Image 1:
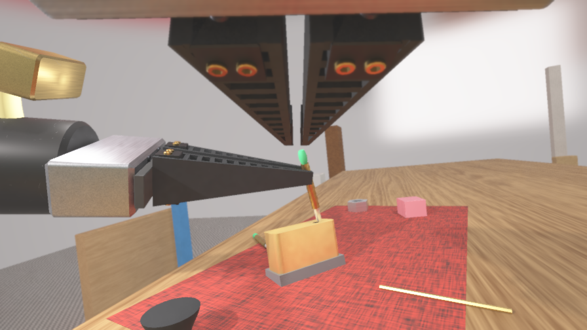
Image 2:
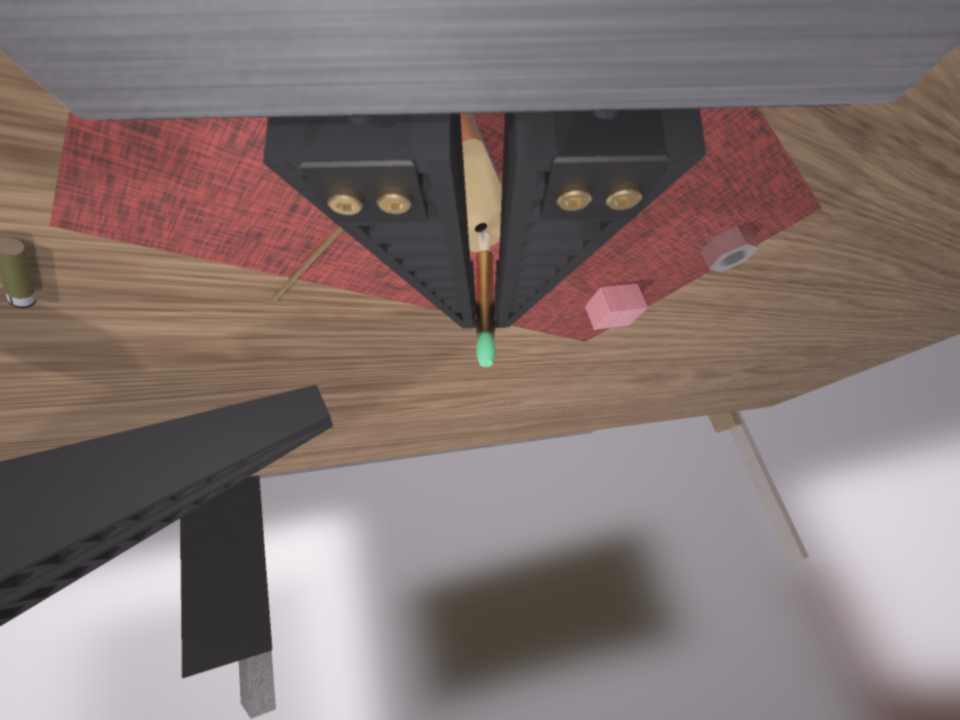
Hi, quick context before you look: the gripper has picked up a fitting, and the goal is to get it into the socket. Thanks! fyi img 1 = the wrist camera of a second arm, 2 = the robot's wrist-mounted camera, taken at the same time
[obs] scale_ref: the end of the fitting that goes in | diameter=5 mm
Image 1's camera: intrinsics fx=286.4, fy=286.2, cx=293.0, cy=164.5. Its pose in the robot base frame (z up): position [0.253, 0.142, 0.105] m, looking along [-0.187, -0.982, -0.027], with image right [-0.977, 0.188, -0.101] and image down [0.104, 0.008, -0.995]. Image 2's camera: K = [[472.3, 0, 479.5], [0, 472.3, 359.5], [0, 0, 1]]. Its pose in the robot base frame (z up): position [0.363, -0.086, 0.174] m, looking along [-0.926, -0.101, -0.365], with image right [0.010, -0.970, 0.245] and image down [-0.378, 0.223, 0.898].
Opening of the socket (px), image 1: [315, 222]
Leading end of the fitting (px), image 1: [319, 220]
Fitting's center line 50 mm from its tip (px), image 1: [307, 173]
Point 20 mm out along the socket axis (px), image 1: [312, 201]
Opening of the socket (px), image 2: [480, 227]
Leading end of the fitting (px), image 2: [484, 233]
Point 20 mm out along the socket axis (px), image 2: [495, 261]
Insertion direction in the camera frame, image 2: [-0.33, -0.86, 0.38]
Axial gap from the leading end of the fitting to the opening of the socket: 0.7 mm
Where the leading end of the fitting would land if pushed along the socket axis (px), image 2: [483, 232]
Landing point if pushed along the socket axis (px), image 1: [319, 221]
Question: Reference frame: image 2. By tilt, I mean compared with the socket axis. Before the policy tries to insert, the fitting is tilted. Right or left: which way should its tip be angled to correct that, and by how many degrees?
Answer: Left, 15 degrees
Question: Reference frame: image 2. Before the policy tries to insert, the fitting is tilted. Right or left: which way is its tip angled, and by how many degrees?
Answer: Right, 15 degrees
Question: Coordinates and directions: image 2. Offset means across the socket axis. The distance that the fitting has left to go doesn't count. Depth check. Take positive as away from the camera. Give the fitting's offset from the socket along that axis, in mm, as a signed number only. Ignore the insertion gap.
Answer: +4.4
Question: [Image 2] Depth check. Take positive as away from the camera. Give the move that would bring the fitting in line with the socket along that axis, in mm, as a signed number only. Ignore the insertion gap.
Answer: -4.4
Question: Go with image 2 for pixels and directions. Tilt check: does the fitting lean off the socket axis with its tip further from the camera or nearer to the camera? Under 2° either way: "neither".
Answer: Further
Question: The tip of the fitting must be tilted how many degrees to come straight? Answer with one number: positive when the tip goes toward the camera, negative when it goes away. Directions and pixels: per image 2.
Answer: +15°
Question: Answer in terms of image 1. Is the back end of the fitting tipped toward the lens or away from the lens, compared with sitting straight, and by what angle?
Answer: Toward the lens, 21°
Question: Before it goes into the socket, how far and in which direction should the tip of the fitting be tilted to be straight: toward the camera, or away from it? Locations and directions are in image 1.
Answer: 21° toward the camera
